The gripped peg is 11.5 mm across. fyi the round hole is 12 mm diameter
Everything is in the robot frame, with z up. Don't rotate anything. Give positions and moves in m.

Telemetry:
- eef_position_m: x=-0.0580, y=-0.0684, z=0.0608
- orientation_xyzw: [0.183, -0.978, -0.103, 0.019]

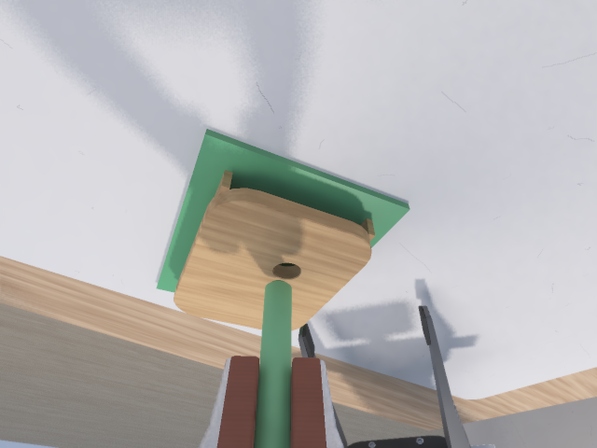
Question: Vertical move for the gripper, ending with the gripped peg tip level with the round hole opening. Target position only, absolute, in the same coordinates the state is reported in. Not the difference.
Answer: x=-0.0580, y=-0.0684, z=0.0554
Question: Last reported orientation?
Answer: [0.183, -0.978, -0.103, 0.019]
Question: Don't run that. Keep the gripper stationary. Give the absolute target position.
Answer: x=-0.0580, y=-0.0684, z=0.0608
